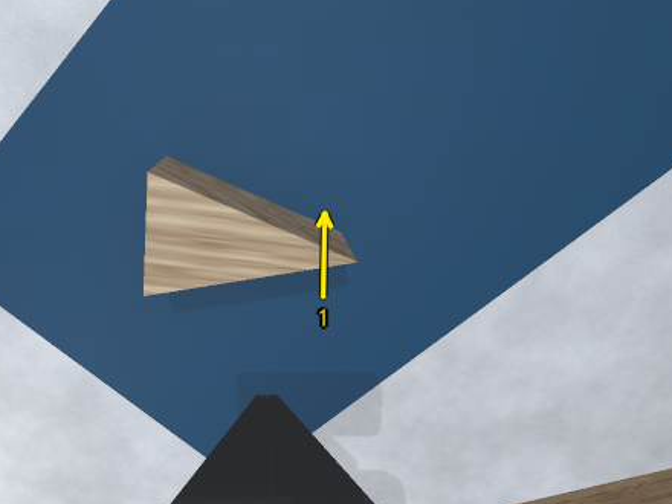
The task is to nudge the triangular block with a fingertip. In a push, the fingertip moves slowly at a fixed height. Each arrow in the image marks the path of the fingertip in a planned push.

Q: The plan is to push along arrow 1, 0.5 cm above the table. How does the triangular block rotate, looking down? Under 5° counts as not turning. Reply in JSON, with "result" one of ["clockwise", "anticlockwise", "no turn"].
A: {"result": "anticlockwise"}
